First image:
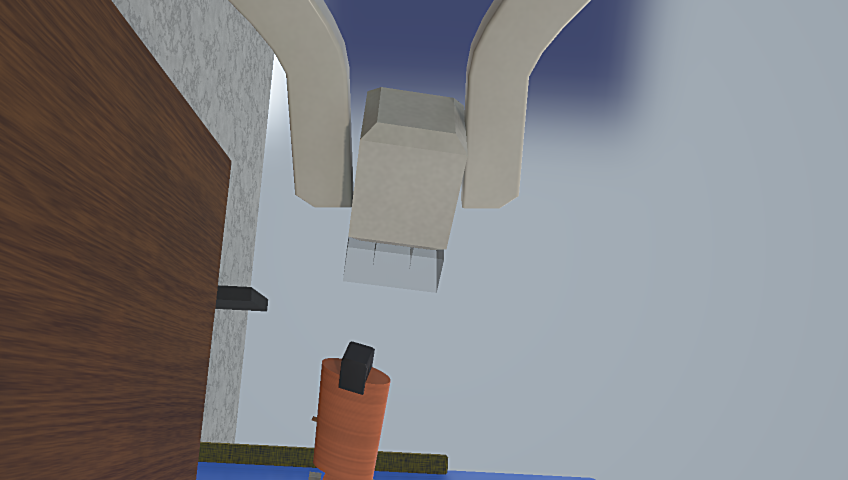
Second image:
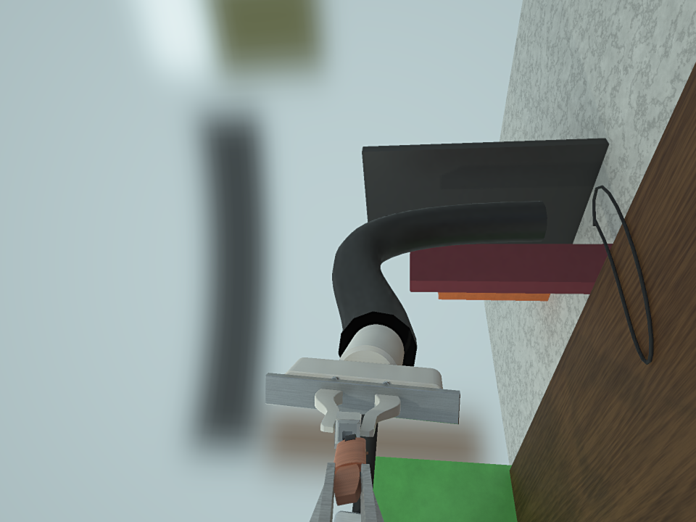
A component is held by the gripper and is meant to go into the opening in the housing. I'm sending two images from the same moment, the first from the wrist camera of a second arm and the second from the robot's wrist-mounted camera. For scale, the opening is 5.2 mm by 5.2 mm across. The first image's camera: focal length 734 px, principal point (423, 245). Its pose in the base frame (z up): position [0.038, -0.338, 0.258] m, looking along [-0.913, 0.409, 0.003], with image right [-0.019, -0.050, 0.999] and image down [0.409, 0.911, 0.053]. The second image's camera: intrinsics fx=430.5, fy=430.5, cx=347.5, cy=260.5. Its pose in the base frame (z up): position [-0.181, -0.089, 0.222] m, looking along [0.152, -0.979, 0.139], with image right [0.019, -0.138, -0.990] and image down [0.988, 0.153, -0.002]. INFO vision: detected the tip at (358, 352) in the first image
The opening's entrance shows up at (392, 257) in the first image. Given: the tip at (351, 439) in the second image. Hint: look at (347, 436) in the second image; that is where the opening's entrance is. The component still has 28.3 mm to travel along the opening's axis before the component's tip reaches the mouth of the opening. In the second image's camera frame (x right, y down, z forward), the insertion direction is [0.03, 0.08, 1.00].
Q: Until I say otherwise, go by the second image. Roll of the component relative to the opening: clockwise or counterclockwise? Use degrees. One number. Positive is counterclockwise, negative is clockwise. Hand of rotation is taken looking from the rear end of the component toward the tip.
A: 13
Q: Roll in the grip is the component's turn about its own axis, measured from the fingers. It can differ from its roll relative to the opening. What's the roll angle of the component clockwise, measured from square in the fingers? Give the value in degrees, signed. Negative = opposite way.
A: -13
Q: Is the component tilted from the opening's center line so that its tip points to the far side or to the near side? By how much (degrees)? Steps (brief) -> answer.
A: If it were straight, the component would be seen about 18° from end-on
It's seen about 16° from end-on
Its rear end leans 18 - 16 = 2° to the near side, so its tip points to the far side
Answer: 2° to the far side
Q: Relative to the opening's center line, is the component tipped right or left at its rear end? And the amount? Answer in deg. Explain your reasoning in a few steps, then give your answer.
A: Tip at (351, 439)
50 mm back along its center line: (347, 483)
If it were straight, that would be at (349, 489)
The difference has a component of 1.8 px left
At about 2.96 px/mm, that's 1.8 / 2.96 = 0.6 mm
Its rear end leans asin(0.6 / 50) = 1° that way, so its tip points right
Answer: 1° left
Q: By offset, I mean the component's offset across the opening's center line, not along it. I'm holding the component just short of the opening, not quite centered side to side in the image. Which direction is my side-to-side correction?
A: Leftward.
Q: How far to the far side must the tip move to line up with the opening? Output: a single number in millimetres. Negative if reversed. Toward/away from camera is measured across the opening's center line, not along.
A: 7.7
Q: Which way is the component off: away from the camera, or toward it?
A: toward
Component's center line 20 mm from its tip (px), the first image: (349, 421)
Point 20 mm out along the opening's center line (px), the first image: (375, 353)
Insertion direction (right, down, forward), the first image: [0.16, -0.78, -0.60]
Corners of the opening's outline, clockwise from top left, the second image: (342, 431), (352, 431), (352, 441), (342, 441)
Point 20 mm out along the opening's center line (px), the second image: (346, 450)
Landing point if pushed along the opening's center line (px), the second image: (352, 421)
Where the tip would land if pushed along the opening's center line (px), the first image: (377, 224)
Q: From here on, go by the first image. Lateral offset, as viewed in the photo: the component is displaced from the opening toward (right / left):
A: Left
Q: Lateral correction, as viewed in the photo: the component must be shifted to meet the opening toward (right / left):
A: Right
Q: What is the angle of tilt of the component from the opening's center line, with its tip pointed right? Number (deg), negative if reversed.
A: -1
